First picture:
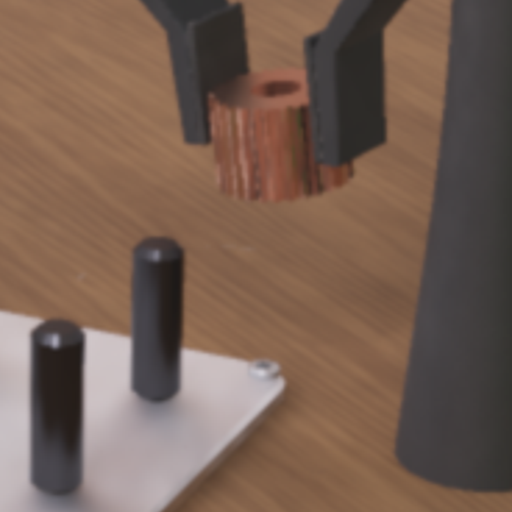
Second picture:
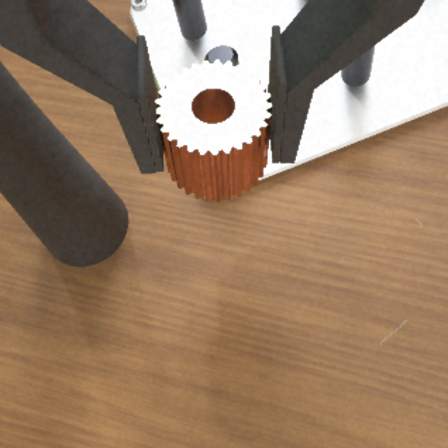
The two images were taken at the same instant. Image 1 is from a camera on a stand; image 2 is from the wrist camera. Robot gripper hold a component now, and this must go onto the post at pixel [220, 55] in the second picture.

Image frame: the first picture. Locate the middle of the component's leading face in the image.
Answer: [285, 179]
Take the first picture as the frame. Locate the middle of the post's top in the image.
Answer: [158, 243]
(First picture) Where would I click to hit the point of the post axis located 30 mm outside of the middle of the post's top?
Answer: [161, 108]
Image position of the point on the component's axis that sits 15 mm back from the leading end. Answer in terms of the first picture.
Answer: [279, 113]
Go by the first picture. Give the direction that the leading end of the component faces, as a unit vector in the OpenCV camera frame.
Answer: [0.13, 0.94, 0.30]
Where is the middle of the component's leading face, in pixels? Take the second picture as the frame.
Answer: [217, 157]
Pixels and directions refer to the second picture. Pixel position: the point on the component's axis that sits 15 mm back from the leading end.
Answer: [214, 121]
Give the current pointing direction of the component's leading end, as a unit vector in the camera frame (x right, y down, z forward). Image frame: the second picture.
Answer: [0.03, 0.31, 0.95]
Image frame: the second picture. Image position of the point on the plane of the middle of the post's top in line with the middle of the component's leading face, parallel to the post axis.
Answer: [219, 165]
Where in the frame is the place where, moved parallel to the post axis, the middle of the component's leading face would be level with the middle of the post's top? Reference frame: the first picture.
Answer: [285, 196]
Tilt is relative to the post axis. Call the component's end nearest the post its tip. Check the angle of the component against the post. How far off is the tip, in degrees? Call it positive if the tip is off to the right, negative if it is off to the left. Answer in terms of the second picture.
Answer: -7°
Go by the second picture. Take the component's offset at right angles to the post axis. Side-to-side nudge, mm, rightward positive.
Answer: 8.1 mm
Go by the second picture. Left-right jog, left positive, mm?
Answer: -8.1 mm
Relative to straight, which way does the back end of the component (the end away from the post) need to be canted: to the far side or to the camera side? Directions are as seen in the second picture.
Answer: Camera side
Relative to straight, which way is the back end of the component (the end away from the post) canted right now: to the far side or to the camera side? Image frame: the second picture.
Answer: Far side
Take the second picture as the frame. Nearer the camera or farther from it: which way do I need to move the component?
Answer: Farther from it.
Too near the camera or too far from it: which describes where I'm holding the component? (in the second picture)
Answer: Too near the camera.
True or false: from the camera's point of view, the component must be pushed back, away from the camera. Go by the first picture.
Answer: False
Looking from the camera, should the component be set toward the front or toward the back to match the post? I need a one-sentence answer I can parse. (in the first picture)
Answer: It should be set toward the front.
